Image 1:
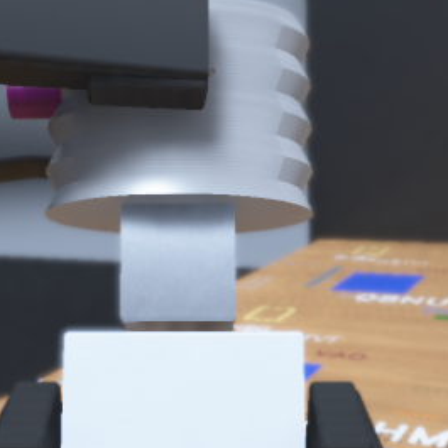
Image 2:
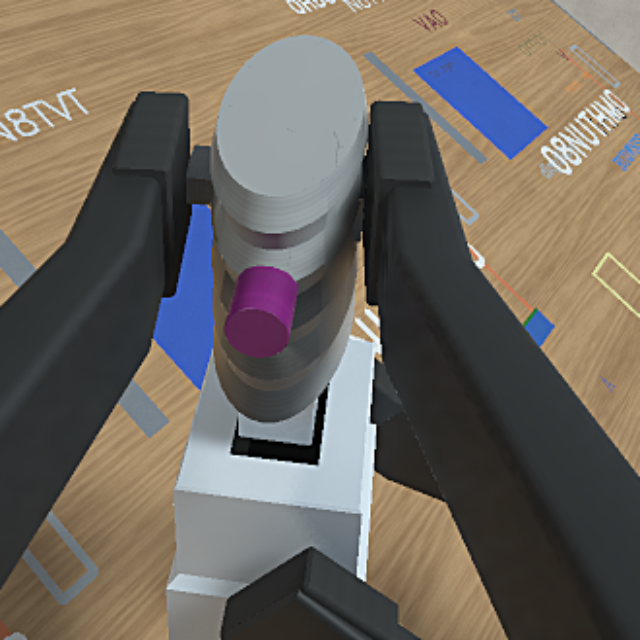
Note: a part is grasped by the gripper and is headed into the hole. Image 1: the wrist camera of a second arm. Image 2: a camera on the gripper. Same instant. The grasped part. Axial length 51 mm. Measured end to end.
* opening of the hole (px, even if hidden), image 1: (186, 350)
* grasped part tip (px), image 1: (179, 328)
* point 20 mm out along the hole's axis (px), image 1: (186, 226)
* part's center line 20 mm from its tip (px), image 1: (179, 205)
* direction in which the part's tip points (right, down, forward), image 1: [0.00, 0.99, -0.15]
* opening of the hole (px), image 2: (283, 407)
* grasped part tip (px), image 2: (282, 397)
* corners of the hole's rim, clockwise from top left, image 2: (252, 356), (331, 365), (318, 465), (229, 454)
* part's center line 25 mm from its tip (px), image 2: (287, 267)
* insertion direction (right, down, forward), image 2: [-0.02, 0.87, 0.50]
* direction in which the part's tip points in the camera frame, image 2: [-0.03, 0.87, 0.50]
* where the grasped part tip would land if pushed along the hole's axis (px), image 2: (282, 413)
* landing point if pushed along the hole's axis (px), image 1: (178, 350)

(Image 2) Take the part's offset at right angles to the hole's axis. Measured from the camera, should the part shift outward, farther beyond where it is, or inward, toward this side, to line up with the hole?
Outward

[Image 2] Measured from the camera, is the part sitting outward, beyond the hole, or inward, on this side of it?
Inward

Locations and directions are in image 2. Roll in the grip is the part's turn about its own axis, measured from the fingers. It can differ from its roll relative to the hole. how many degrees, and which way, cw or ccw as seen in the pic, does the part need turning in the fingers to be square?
6° ccw
